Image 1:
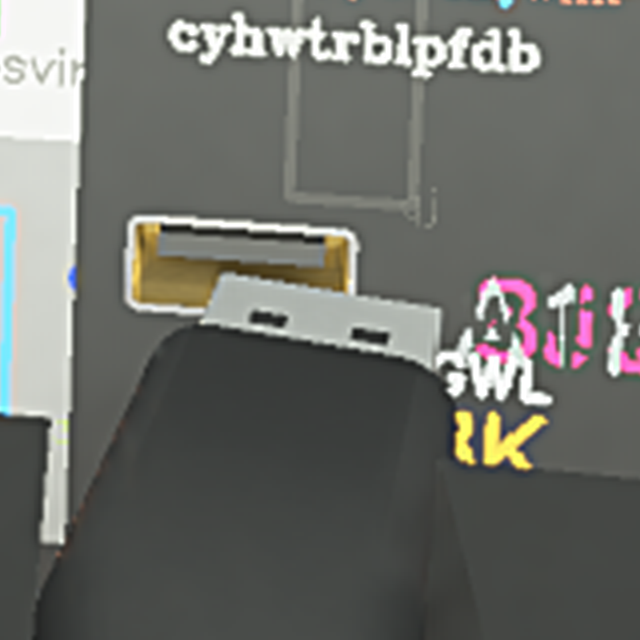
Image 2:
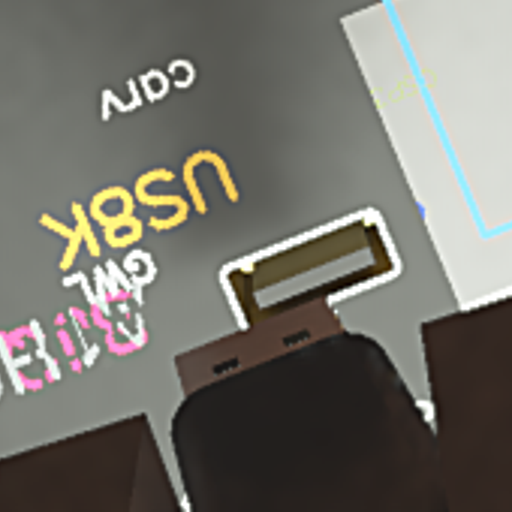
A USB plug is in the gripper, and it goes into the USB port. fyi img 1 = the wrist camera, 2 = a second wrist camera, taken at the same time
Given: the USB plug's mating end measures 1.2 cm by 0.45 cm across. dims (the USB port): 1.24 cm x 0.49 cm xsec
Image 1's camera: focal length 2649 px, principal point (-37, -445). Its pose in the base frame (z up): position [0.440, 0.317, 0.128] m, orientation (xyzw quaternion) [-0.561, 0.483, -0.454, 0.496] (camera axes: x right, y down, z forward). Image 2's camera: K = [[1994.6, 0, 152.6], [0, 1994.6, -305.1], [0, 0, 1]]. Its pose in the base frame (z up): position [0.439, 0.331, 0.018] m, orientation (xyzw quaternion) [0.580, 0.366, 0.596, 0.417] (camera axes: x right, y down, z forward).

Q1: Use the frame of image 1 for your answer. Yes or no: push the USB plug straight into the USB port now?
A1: No. Swing the USB plug's rear end 7° to the right, pivoting on its tip. Twist it 3° anticlockwise, as seen from its rear end. Shift the USB plug 5 mm to the left and 1 mm further from the camera. Then slide it straight in.
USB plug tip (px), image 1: (327, 329)
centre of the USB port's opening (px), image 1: (240, 269)
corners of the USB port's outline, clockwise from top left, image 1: (134, 220), (351, 236), (347, 319), (131, 302)
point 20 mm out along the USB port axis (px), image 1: (233, 412)
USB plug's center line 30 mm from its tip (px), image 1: (248, 586)
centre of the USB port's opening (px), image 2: (310, 271)
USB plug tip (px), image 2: (260, 353)
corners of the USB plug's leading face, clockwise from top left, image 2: (171, 355), (326, 293), (347, 350), (193, 413)
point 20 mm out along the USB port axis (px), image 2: (327, 379)
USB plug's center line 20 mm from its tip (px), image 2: (307, 466)
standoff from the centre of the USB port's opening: 10 mm
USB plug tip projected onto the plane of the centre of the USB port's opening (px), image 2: (256, 302)
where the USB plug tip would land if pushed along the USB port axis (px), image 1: (324, 264)
